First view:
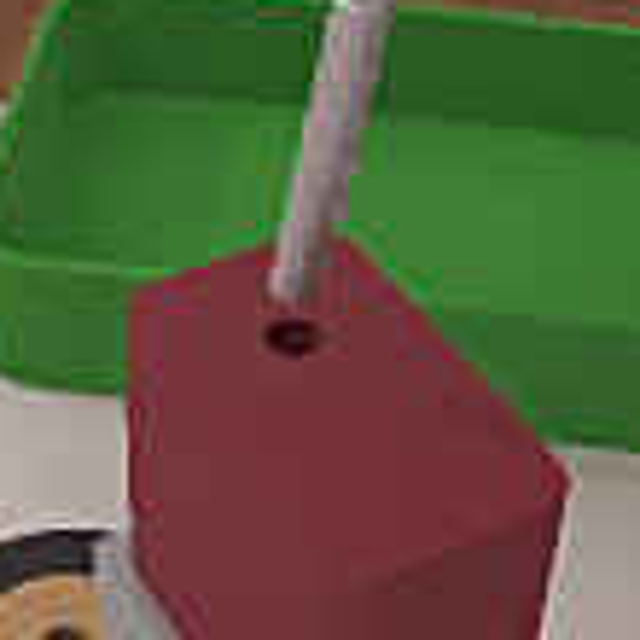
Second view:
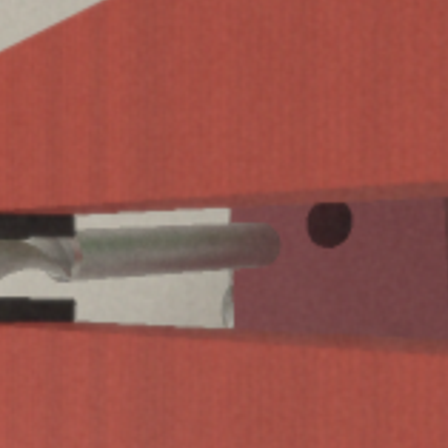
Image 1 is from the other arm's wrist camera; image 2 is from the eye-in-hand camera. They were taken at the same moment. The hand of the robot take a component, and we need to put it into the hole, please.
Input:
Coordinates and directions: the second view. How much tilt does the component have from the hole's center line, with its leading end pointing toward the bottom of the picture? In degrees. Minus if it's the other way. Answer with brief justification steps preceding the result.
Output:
Leading end at (262,244)
30 mm back along its center line: (56,256)
If it were straight, that would be at (27,218)
The difference has a component of 33.1 px toward the bottom of the picture
At about 11.93 px/mm, that's 33.1 / 11.93 = 2.8 mm
Its rear end leans asin(2.8 / 30) = 5° that way, so its leading end points toward the top of the picture
Answer: -5
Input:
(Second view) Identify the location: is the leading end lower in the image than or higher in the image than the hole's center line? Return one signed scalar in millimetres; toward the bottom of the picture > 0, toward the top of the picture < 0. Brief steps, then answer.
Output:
Leading end at (262,244), hole at (329,222)
Gap along the axis ≈ 7.8 mm
Pushed straight in, it lands at (314,250)
Its miss has a component of 29.2 px toward the bottom of the picture
Scale that way ≈ 10.15 px/mm
Offset = 29.2 / 10.15 = 2.9 mm
Answer: 2.9
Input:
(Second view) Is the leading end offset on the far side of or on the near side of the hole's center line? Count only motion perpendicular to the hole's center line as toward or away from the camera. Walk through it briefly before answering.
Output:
The second view: leading end at (262,244), hole at (329,222)
The first view: leading end at (293,290), hole at (293,337)
Let g be the gap along the axis, d the offset away from the second view's camera, and s the offset downward in the second view
s ≈ 2.9 mm
In the second view it looks 5.5 mm out along the axis: 0.58 g + 0.81 d - 0.01 s = 5.5
In the first view it looks 3.8 mm out along the axis: 0.76 g - 0.22 d - 0.62 s = 3.8
Solving: g = 7.7 mm, d = 1.3 mm
Answer: far side
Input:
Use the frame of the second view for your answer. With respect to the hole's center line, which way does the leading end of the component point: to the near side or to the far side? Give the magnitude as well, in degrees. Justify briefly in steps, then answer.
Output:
If it were straight, the component would be seen about 38° from end-on
It's seen about 32° from end-on
Its rear end leans 38 - 32 = 6° to the near side, so its leading end points to the far side
Answer: far side, 6°
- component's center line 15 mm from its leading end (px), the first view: (327,149)
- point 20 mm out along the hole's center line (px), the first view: (301,147)
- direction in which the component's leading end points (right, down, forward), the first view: [-0.10, 0.60, 0.80]
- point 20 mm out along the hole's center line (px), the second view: (188,204)
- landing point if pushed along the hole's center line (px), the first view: (290,361)
